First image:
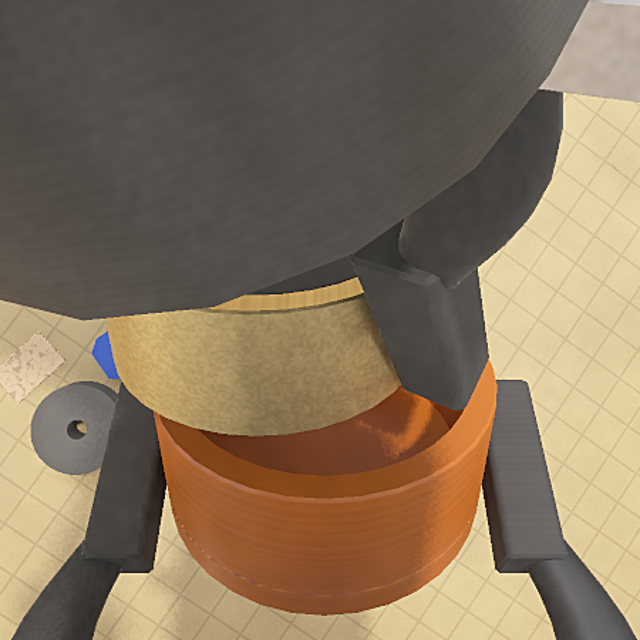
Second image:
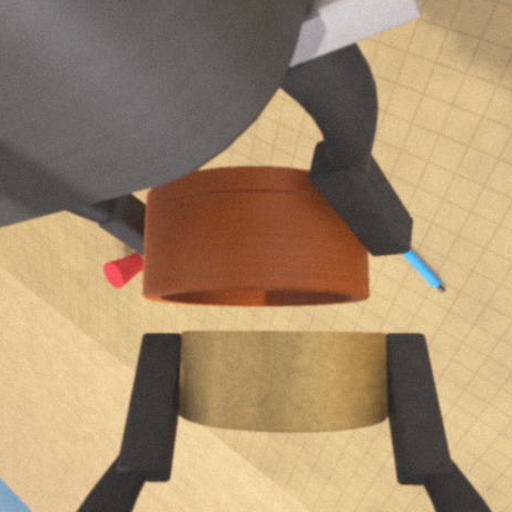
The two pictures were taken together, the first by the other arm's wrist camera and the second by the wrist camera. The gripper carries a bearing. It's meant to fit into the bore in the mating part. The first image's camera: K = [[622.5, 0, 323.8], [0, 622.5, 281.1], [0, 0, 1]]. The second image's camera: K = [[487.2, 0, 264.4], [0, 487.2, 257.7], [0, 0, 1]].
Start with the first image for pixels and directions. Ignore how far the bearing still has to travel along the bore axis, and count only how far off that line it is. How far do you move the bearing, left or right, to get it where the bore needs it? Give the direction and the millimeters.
8 mm right

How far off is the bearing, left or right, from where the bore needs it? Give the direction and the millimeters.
8 mm left

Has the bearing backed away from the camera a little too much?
No

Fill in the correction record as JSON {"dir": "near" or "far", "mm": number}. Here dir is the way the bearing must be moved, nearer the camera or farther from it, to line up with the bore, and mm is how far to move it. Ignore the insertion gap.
{"dir": "far", "mm": 1}

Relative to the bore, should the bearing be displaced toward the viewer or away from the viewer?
Away from the viewer
